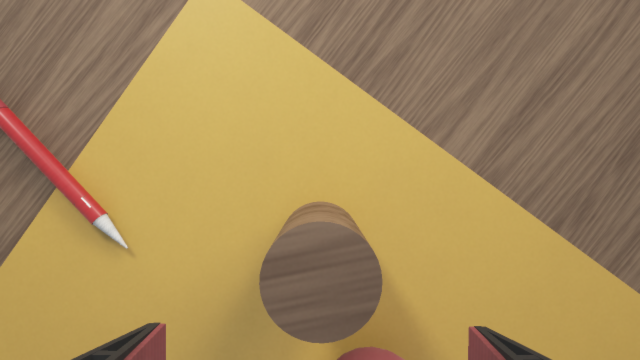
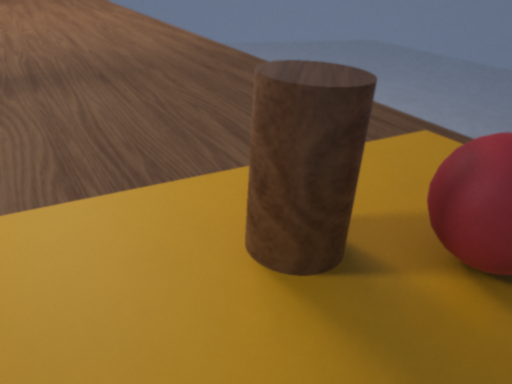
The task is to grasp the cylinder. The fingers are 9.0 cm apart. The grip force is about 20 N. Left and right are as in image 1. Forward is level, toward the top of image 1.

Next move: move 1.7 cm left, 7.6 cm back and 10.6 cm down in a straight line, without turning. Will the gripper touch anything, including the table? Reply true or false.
true
